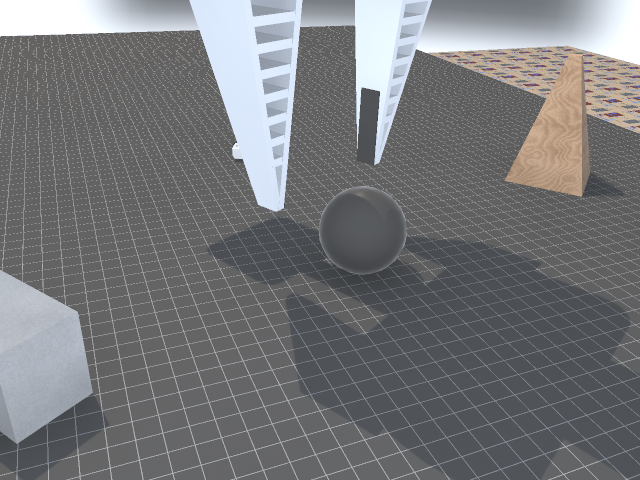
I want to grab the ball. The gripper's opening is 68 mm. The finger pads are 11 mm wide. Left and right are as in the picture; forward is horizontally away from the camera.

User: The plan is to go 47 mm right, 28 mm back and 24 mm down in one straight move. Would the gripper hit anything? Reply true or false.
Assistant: false
